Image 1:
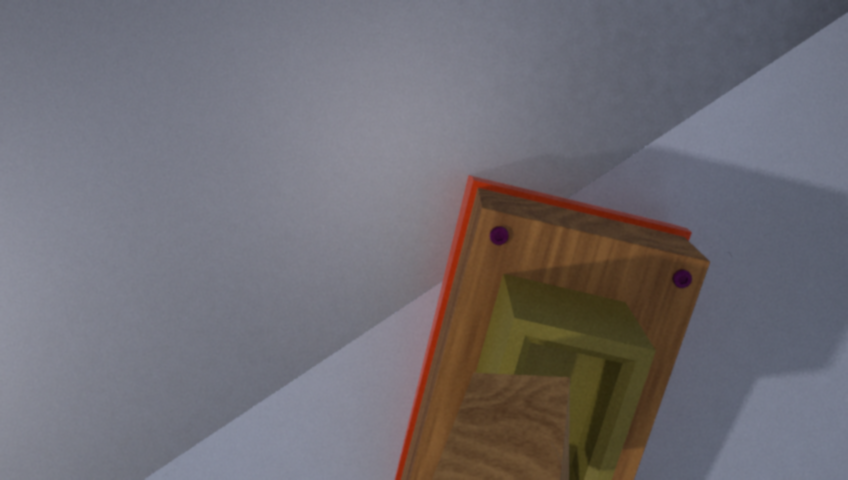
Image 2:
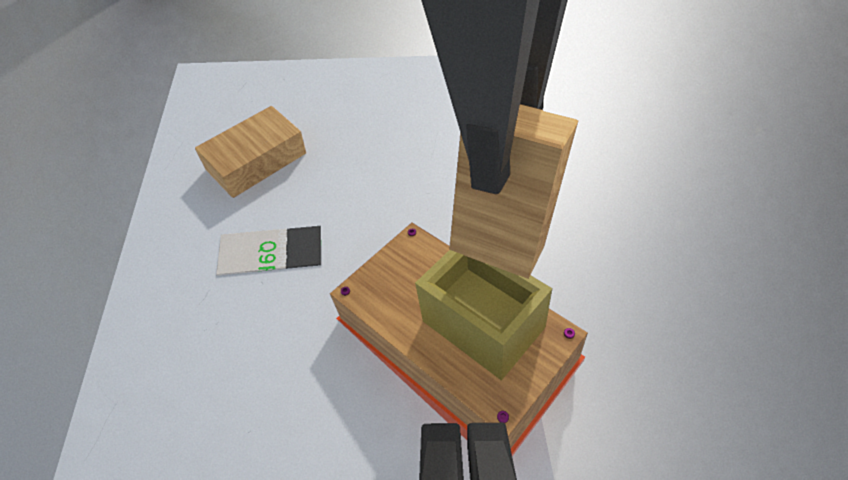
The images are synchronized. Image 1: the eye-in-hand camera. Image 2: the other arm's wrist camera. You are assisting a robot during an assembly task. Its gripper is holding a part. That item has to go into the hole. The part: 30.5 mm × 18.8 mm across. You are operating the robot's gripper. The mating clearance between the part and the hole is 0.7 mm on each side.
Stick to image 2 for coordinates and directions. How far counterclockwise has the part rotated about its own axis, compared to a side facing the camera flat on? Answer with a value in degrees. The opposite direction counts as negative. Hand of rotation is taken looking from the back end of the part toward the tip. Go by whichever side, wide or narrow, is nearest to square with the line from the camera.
-14

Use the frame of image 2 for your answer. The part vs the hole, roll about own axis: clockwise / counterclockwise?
counterclockwise

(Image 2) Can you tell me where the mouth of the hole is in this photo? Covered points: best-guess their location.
[482, 285]

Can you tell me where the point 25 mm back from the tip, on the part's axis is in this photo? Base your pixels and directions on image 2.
[506, 195]

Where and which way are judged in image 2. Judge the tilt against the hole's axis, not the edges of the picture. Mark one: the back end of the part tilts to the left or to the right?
right

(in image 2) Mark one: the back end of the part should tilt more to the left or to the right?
left

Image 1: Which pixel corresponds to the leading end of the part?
[521, 445]

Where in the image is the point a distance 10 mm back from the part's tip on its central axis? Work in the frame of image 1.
[516, 469]

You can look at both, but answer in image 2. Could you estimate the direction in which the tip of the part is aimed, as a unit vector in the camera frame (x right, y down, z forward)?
[-0.03, 0.74, 0.67]

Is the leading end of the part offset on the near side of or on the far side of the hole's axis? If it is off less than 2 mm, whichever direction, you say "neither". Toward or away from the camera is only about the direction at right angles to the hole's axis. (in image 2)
far side

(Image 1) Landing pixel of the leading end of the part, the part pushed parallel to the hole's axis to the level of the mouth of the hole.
[515, 415]

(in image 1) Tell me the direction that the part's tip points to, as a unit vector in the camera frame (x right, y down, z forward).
[0.20, -0.22, 0.95]

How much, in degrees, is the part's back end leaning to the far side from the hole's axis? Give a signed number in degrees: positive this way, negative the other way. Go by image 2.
9

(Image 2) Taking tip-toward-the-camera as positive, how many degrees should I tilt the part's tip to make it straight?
-9 degrees

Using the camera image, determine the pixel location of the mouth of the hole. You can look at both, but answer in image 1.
[557, 423]

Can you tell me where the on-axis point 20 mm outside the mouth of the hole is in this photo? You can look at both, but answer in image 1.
[571, 473]

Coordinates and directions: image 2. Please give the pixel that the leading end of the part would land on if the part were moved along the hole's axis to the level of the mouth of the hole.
[496, 269]

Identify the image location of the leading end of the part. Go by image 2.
[496, 249]

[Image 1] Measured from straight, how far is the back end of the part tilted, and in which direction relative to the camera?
5°, toward the camera

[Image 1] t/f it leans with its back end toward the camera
true
